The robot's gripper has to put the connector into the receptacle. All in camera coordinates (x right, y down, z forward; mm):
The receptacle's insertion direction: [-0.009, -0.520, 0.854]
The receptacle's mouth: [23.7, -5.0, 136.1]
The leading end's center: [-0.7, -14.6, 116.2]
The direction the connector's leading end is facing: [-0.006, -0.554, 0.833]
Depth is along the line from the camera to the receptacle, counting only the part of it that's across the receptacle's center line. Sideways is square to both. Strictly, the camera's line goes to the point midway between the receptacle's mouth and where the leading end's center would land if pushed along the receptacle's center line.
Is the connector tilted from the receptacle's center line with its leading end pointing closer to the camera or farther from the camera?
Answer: closer
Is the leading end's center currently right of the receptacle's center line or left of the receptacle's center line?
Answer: left
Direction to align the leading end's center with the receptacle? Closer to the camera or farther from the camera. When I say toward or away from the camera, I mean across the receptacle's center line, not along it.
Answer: farther
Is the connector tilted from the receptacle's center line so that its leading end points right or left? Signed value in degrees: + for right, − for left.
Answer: 0.6
